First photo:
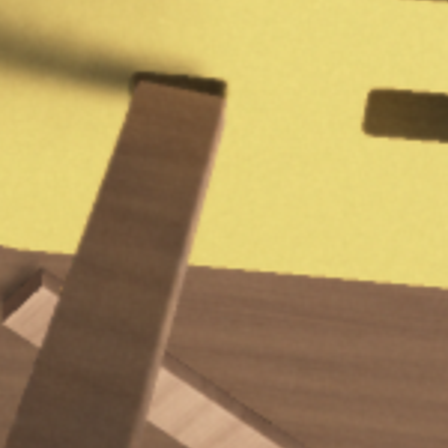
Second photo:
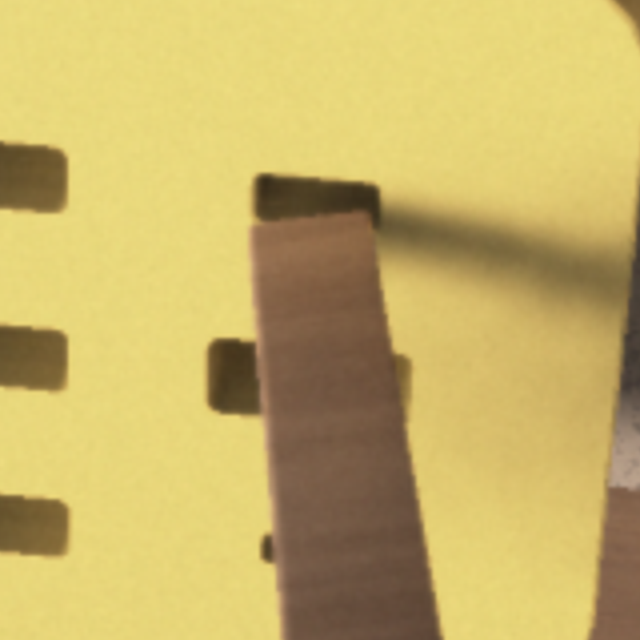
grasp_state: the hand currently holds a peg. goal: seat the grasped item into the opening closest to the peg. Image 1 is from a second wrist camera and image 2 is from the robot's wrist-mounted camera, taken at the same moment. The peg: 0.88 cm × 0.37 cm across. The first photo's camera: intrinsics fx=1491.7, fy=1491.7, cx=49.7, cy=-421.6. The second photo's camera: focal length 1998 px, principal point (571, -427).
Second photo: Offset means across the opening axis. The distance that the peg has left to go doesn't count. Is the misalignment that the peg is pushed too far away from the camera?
Yes
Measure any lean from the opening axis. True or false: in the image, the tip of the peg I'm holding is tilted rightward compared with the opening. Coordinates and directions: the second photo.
False
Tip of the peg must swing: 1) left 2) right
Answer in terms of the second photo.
2
